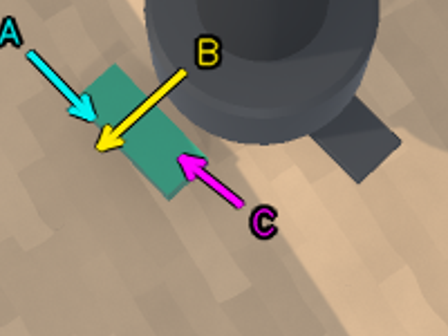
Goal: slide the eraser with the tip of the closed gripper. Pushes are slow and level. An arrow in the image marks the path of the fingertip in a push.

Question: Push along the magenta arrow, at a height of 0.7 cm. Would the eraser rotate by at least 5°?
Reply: No.
